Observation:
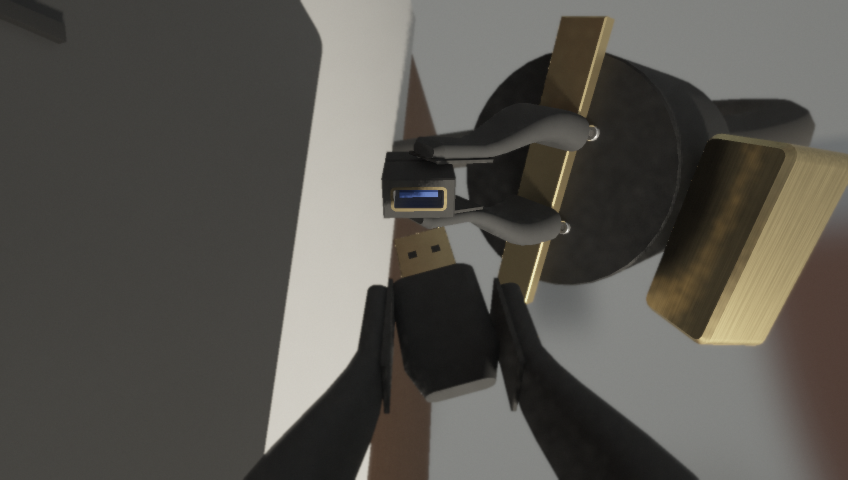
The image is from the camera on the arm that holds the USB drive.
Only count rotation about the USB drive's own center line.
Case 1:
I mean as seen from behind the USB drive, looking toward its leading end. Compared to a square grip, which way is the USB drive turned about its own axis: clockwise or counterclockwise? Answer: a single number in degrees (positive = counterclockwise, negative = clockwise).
10
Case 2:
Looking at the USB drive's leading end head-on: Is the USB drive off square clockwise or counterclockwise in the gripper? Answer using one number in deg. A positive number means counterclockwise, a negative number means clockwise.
-10
